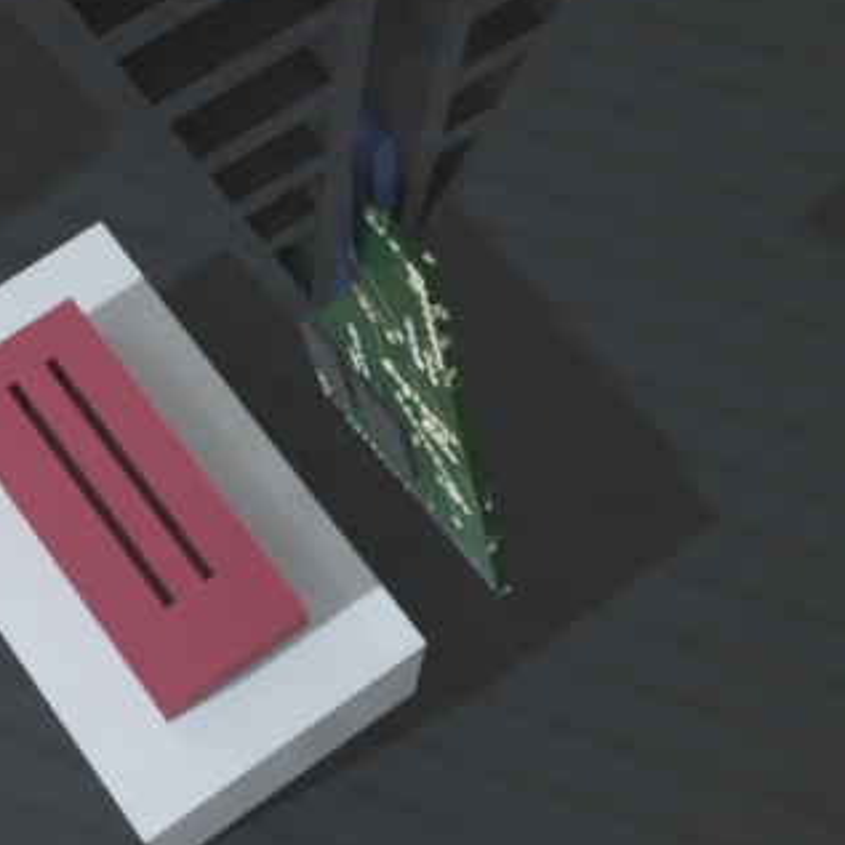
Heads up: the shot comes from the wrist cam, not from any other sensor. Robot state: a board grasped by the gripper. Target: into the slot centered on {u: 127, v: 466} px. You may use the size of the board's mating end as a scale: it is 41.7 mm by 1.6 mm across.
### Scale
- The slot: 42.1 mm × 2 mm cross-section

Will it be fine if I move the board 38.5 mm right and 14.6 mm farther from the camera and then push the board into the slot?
Not yet. That move goes the wrong way. Tilt the board's back end 10° right and 14° closer to the camera, pivoting on its lower end. Roll it 3° counterclockwise, as seen from its back end. Move the board 38.5 mm left and 14.6 mm farther from the camera. Then push it straight in.
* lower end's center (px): [412, 485]
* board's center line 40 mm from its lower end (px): [351, 285]
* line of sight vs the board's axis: 34°
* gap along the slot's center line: 17.0 mm
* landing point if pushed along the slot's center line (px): [405, 527]
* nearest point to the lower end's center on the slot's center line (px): [110, 420]
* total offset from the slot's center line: 41.2 mm
